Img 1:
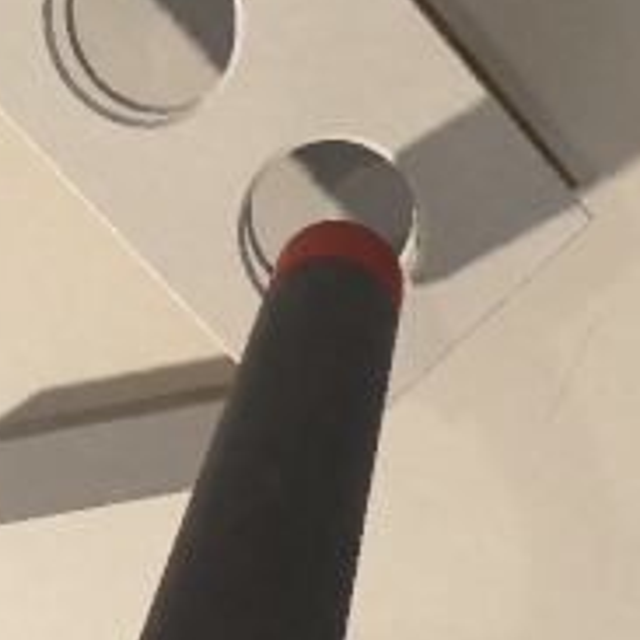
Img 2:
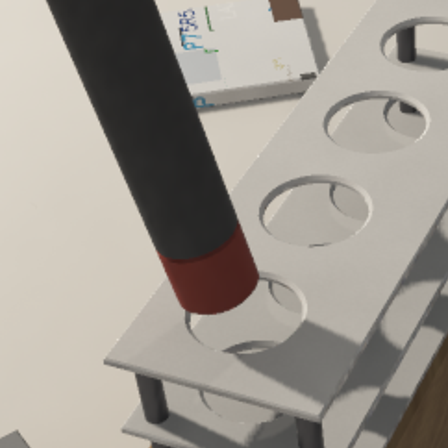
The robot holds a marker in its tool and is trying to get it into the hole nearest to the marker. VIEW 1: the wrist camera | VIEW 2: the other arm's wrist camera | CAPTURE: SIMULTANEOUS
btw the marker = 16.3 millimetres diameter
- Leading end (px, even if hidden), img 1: (338, 283)
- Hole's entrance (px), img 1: (332, 234)
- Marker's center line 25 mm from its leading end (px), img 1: (318, 359)
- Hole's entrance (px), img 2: (245, 311)
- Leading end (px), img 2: (219, 289)
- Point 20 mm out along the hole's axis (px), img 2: (233, 232)
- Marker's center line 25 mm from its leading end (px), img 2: (177, 186)
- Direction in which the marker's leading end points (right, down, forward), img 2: [0.24, 0.69, 0.69]
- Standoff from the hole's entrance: 8 mm
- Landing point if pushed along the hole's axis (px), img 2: (224, 320)
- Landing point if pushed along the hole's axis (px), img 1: (338, 272)

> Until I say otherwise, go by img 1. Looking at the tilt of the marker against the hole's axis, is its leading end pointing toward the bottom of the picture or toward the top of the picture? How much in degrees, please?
9° up

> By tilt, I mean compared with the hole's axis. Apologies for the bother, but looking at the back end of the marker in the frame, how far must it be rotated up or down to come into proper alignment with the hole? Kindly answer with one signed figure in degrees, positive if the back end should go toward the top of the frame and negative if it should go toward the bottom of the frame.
+9°

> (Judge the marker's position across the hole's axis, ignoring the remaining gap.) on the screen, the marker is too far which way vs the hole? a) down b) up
a

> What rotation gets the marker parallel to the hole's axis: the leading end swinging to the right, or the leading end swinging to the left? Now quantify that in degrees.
6° left

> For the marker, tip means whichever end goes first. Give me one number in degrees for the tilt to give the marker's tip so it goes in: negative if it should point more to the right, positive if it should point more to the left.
+6°
